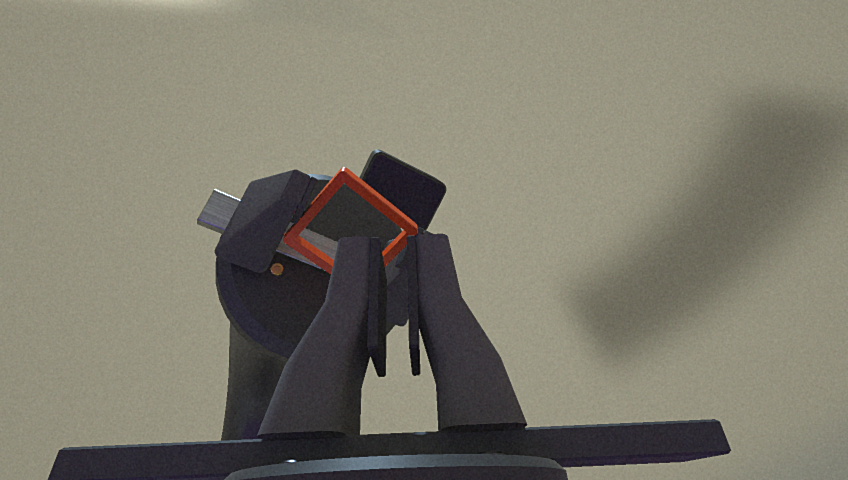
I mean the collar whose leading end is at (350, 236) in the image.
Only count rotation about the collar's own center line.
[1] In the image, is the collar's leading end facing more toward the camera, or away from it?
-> toward

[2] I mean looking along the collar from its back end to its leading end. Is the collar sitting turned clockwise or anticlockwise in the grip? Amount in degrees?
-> 13° anticlockwise

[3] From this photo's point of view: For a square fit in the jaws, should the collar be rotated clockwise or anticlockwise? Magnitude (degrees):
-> 13° anticlockwise

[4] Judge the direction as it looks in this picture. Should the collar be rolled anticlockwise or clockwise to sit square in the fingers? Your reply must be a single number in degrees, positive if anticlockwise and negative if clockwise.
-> +13
